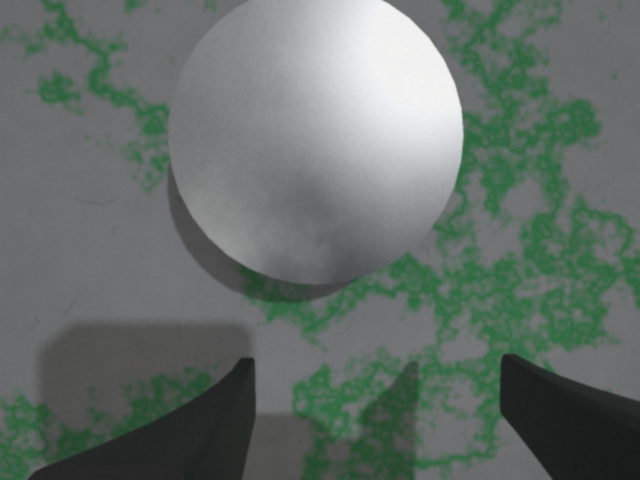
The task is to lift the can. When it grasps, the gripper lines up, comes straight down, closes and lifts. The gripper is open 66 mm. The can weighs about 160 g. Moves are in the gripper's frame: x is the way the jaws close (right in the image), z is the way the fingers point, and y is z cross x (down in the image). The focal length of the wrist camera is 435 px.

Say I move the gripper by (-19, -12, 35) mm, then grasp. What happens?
The fingers miss it, and close on air.

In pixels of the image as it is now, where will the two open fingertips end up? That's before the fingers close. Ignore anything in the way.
(212, 310) and (403, 308)

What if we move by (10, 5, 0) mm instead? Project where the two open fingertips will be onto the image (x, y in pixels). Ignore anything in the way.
(294, 405) and (536, 401)

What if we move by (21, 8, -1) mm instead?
(335, 414) and (577, 410)

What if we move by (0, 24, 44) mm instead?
(271, 397) and (447, 394)

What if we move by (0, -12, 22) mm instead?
(263, 321) and (471, 318)

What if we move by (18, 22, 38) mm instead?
(321, 401) and (503, 398)

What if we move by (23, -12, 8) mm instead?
(340, 333) and (569, 330)
